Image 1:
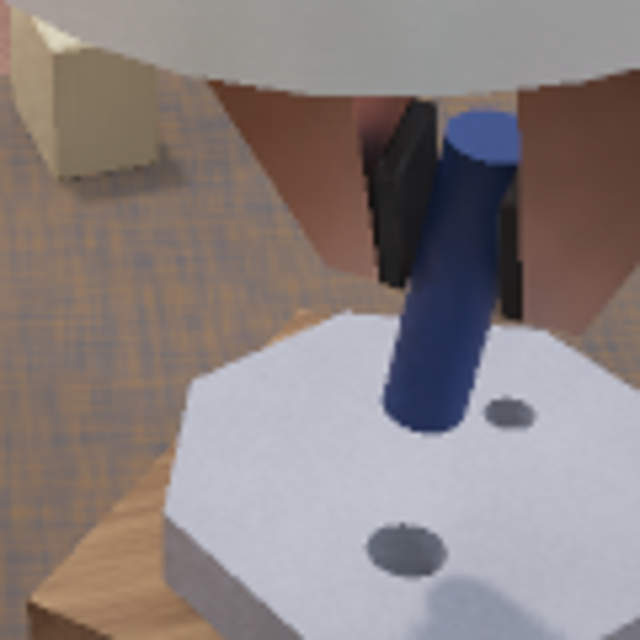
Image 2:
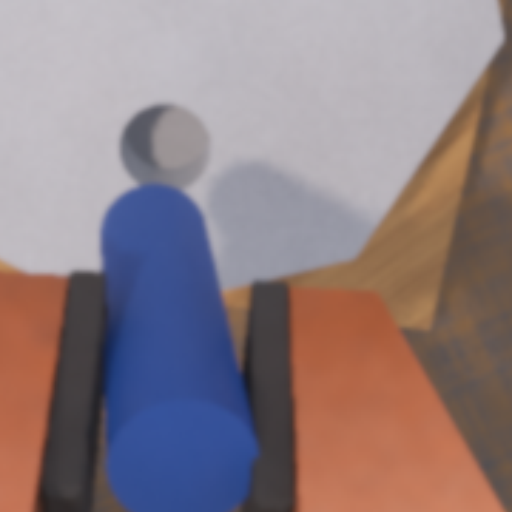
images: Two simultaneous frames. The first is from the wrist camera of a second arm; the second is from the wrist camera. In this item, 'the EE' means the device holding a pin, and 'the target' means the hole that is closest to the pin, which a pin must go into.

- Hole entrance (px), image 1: (406, 550)
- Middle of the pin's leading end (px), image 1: (423, 405)
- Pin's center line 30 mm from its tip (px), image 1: (486, 163)
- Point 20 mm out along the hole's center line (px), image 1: (427, 408)
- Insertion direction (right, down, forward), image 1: [0.05, 0.76, 0.65]
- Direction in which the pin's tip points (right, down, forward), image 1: [-0.01, 0.71, 0.70]
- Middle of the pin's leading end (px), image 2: (153, 234)
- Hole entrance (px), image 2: (165, 148)
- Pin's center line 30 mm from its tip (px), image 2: (179, 437)
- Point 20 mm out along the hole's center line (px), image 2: (157, 224)
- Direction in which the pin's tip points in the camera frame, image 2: [-0.05, -0.44, 0.90]
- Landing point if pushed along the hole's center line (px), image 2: (162, 154)
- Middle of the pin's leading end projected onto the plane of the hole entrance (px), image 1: (402, 552)
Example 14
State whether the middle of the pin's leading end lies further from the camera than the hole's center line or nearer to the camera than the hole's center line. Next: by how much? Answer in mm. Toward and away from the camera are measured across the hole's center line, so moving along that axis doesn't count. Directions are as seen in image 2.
Further, 0.6 mm
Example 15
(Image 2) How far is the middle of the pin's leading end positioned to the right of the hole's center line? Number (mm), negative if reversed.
-0.2
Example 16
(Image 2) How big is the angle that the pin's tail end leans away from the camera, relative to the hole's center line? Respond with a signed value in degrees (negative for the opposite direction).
1
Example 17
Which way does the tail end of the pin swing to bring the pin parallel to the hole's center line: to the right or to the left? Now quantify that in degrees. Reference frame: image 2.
Left, 5°
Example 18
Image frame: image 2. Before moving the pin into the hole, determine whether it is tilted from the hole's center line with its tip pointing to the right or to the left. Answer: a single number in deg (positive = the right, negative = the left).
-5
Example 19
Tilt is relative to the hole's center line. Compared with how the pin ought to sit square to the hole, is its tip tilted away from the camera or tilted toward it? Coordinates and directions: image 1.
Away from the camera
